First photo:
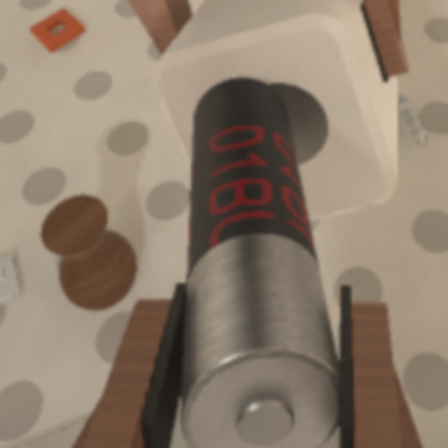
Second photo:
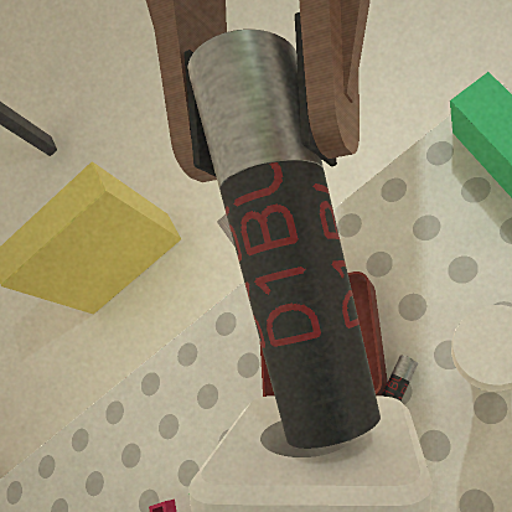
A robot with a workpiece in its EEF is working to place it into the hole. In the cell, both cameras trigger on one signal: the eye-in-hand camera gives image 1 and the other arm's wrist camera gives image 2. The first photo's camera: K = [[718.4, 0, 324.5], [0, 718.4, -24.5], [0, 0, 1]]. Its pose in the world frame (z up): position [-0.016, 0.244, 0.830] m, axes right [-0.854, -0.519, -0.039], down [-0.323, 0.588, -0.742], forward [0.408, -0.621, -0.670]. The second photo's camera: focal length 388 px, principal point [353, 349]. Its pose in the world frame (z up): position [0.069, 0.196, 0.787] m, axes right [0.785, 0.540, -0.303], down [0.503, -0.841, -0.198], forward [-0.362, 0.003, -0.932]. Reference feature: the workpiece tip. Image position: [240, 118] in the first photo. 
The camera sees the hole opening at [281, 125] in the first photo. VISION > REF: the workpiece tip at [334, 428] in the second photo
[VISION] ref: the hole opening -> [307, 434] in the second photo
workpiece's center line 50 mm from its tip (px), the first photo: [256, 312]
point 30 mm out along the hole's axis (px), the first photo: [252, 218]
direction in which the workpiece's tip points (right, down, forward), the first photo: [-0.15, -0.32, 0.94]
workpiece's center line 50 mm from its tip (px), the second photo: [267, 158]
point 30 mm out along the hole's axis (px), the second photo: [302, 288]
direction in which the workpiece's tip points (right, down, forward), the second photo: [0.23, 0.96, 0.14]
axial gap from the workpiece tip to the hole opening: 3.9 mm
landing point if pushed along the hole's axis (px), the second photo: [334, 447]
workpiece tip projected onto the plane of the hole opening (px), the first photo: [244, 109]

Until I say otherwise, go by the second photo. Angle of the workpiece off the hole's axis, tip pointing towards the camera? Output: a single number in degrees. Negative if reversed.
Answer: +7.1

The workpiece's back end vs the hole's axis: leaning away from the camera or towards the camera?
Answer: away

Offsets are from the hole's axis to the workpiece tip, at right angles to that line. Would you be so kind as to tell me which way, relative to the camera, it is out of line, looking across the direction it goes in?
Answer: Toward the camera

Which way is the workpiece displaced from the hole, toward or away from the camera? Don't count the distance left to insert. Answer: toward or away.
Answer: toward

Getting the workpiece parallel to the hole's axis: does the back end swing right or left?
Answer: right

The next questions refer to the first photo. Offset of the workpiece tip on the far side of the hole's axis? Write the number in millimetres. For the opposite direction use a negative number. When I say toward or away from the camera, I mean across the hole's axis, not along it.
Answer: -0.7

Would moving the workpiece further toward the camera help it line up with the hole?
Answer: No
